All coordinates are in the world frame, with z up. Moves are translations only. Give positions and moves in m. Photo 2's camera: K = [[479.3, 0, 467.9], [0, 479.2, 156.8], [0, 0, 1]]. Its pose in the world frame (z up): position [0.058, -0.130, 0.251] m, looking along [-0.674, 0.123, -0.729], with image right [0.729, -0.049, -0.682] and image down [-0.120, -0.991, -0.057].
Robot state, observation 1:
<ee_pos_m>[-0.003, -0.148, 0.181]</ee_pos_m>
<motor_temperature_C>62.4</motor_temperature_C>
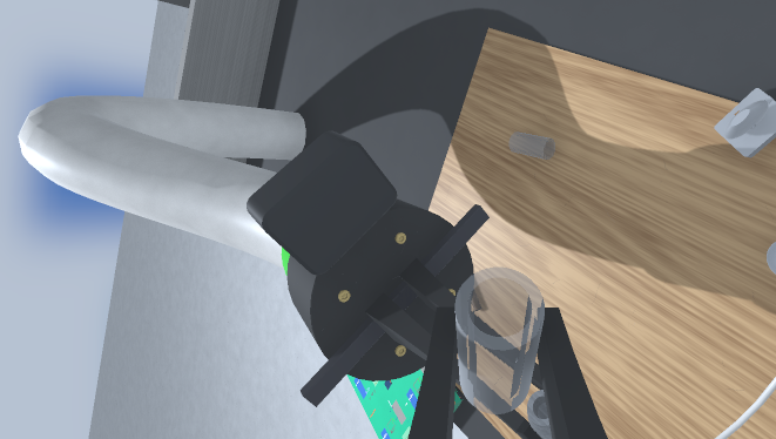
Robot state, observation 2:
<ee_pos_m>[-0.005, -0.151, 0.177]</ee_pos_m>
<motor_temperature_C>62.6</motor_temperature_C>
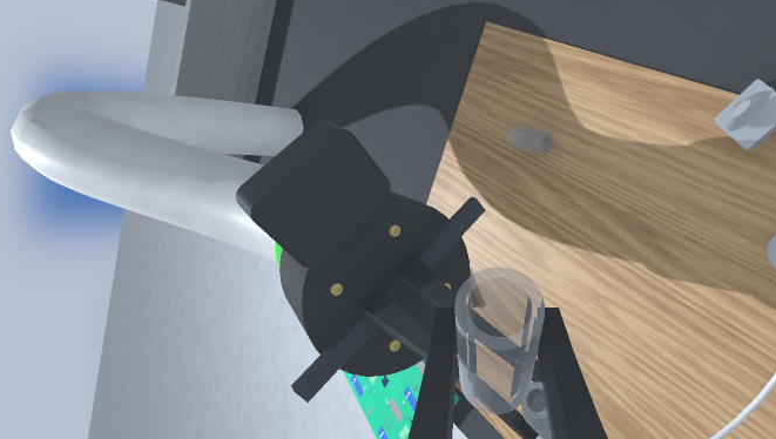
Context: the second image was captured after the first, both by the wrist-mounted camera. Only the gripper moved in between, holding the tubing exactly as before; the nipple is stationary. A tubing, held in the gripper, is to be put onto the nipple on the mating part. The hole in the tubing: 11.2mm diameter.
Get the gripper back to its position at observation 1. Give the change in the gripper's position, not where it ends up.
[0.002, 0.003, 0.004]
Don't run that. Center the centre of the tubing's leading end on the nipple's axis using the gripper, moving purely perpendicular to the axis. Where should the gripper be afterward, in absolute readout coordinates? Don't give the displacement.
[-0.001, -0.150, 0.175]
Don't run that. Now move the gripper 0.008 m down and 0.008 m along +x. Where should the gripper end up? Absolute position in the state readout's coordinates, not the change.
[0.003, -0.151, 0.169]
